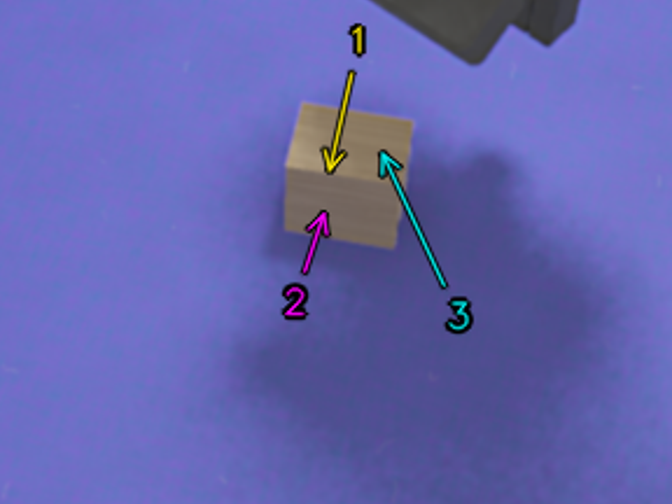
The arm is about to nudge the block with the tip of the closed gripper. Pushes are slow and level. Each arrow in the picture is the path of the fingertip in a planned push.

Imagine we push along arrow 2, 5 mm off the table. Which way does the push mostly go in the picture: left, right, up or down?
up

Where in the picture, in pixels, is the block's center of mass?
(348, 176)

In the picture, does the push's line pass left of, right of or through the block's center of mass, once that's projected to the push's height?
Left of it

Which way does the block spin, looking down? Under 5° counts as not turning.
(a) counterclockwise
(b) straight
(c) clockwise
c
